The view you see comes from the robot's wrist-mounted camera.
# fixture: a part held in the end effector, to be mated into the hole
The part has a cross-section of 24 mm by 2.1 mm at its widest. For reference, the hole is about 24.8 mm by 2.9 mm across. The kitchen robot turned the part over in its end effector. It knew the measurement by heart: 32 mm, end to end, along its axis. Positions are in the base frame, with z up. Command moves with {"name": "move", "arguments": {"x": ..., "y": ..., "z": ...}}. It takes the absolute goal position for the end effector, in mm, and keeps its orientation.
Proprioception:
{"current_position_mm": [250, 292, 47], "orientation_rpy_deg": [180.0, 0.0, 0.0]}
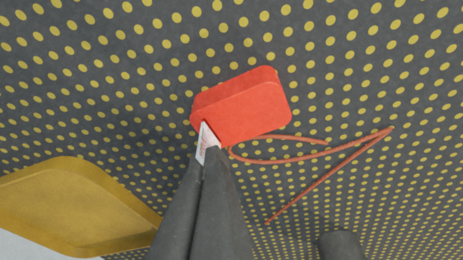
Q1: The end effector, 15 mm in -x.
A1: {"name": "move", "arguments": {"x": 235, "y": 292, "z": 47}}
